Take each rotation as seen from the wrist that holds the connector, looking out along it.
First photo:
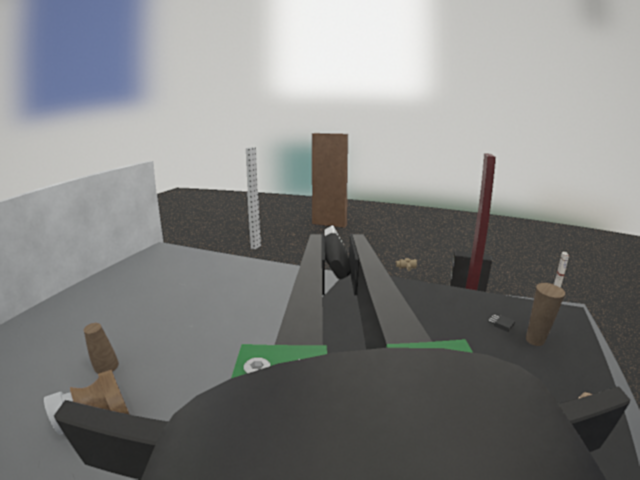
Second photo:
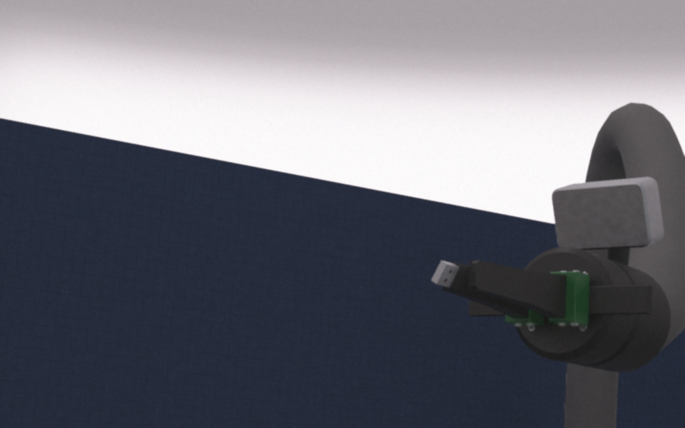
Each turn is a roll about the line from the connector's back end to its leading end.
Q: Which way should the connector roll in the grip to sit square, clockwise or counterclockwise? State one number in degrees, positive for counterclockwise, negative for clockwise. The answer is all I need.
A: -29.6
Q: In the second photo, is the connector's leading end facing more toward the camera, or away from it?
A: Toward
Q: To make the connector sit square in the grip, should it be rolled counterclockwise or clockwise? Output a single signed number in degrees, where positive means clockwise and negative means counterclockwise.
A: 29.6
